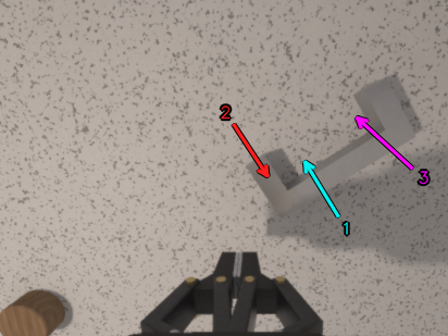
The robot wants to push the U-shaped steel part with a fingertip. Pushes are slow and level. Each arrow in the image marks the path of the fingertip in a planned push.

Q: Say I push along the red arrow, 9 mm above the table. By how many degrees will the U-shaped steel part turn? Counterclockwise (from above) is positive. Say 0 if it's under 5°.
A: 17
